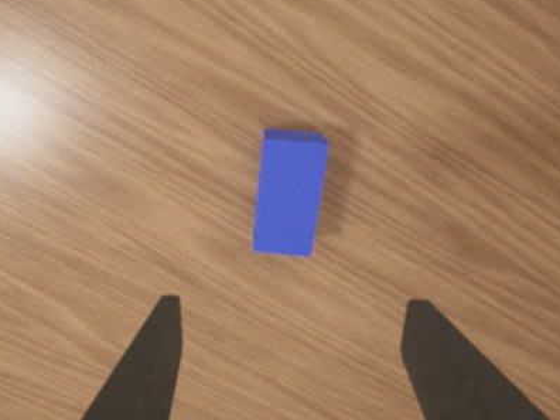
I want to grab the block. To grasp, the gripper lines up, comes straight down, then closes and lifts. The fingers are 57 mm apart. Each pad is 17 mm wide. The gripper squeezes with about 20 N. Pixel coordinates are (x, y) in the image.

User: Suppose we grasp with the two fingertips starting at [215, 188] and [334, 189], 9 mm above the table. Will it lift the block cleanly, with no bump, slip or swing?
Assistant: Yes
